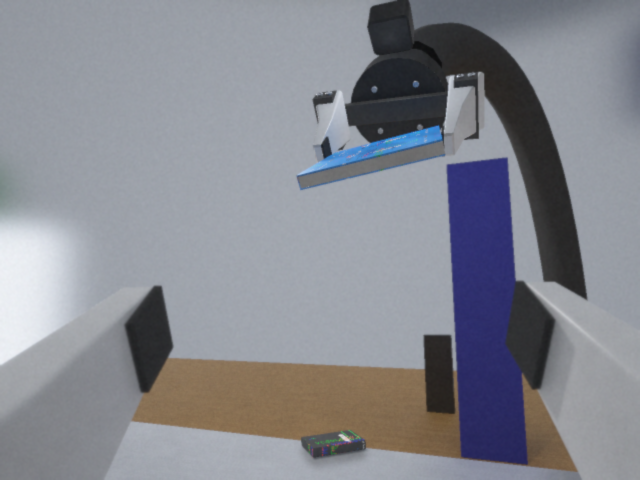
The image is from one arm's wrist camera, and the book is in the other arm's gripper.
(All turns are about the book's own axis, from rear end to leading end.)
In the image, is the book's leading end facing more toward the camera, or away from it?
Toward
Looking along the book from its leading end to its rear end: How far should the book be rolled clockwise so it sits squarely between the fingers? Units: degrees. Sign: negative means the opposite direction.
9
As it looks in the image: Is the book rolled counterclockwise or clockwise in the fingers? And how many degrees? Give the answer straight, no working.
Counterclockwise, 9°
